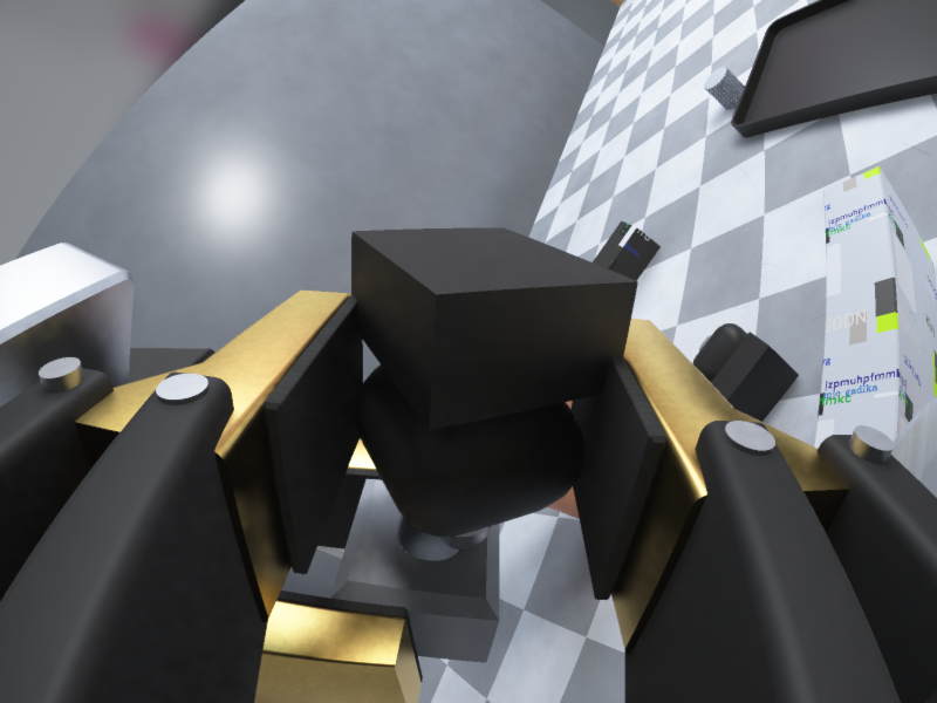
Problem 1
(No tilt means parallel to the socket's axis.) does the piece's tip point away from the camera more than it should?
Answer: no
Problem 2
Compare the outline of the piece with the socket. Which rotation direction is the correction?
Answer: Clockwise
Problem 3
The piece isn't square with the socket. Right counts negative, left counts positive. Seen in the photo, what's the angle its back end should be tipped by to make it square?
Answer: -2°
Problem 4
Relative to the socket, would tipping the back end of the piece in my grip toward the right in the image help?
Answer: Yes
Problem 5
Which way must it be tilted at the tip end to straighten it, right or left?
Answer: left
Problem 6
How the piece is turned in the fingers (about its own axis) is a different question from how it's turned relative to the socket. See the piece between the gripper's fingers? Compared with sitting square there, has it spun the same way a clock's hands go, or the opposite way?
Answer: It has spun the opposite way to a clock's hands, by 29°.
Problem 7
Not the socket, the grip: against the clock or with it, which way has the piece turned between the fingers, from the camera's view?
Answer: against
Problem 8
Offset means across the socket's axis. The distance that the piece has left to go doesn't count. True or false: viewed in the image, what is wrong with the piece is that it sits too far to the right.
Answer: True
